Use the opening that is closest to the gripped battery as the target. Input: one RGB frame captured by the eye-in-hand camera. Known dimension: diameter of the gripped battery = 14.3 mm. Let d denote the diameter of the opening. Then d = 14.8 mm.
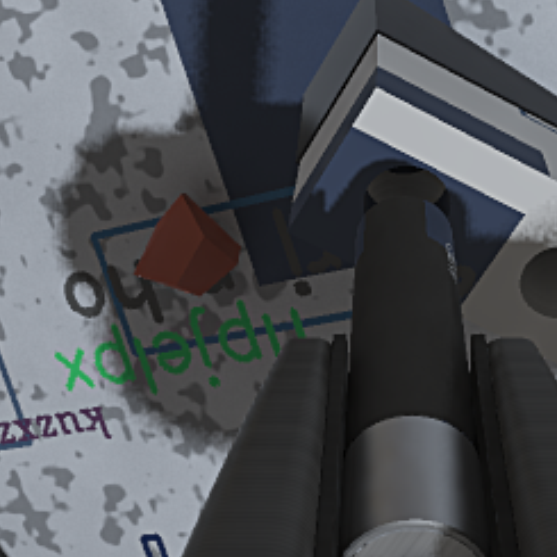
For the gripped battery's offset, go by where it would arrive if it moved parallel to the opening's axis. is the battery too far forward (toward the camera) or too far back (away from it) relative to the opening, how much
too far forward, 4.6 mm
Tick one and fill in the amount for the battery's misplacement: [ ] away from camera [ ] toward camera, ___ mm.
Toward camera, 4.6 mm
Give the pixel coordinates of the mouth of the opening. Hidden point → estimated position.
[406, 204]
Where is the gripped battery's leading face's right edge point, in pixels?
[452, 235]
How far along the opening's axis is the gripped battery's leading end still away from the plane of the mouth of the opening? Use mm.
14.8 mm
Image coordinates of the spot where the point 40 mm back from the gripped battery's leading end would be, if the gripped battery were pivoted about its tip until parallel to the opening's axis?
[412, 483]
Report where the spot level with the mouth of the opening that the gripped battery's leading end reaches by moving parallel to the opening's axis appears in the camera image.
[402, 180]
